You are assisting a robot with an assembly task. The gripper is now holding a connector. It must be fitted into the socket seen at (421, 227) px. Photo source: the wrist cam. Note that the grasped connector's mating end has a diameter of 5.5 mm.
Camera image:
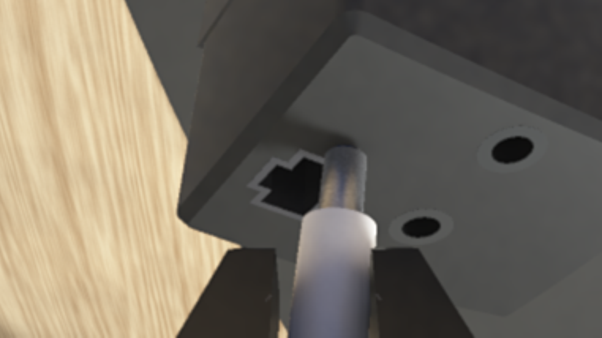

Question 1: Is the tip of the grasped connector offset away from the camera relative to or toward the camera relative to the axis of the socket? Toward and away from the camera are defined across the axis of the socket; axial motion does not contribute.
Toward

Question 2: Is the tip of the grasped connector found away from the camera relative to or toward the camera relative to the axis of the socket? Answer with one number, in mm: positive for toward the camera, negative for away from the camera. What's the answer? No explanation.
19.9

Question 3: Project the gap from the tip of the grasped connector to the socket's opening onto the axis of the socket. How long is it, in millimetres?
0.4 mm

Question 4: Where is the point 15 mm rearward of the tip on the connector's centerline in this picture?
(336, 254)

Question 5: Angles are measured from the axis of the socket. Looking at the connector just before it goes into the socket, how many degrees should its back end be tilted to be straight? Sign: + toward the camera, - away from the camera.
+5°

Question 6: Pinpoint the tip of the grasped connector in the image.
(346, 153)

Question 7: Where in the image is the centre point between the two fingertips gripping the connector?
(323, 271)

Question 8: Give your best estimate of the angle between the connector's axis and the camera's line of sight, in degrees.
56

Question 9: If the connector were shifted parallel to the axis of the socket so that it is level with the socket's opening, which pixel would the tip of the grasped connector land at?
(346, 150)

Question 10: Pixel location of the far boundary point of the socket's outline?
(421, 237)

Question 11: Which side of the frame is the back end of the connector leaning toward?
Left

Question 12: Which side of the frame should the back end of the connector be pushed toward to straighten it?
Right
